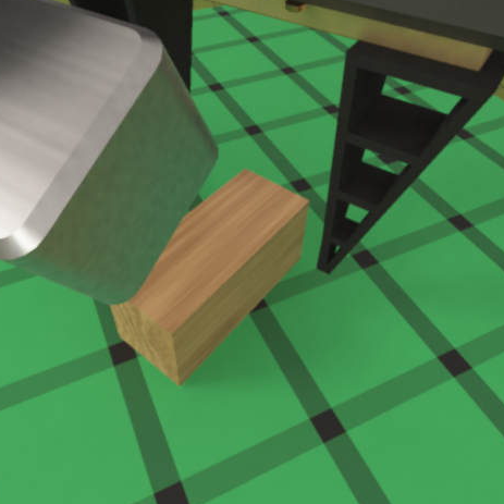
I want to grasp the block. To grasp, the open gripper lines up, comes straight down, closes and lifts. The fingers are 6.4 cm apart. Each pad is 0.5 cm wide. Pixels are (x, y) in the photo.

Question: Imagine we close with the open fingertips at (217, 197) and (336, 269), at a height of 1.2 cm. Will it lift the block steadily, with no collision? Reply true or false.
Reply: true
